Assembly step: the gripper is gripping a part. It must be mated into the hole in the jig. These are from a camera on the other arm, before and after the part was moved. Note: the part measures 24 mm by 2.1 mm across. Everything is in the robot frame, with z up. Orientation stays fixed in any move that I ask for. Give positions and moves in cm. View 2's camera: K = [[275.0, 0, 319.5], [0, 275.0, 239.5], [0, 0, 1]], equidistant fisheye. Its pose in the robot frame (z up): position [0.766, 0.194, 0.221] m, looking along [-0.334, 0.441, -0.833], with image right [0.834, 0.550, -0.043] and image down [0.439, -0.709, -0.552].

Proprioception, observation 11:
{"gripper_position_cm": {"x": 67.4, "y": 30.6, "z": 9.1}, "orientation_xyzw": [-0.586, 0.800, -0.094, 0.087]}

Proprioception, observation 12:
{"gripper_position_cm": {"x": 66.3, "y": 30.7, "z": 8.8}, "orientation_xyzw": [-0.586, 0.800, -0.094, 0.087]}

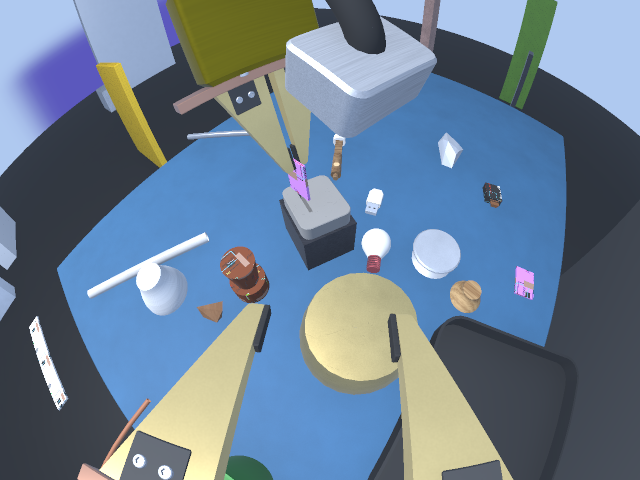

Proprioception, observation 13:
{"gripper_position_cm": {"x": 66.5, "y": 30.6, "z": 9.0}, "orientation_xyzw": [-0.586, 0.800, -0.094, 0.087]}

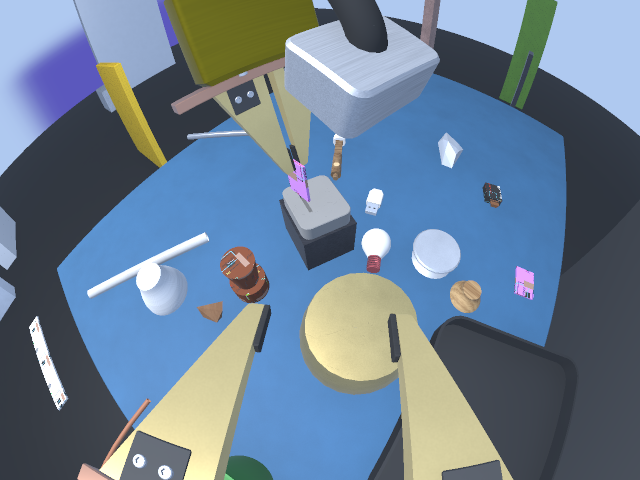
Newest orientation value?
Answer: [-0.586, 0.800, -0.094, 0.087]
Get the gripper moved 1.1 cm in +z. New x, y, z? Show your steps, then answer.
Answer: Now at {"x": 66.5, "y": 30.6, "z": 9.0}
Move by {"x": 0.0, "y": 0.0, "z": 1.1}
x: 66.5 + 0.0 = 66.5
y: 30.6 + 0.0 = 30.6
z: 9.0 + 1.1 = 10.1
Final answer: {"x": 66.5, "y": 30.6, "z": 10.1}
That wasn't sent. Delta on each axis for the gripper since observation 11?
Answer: {"x": -0.9, "y": 0.0, "z": -0.1}
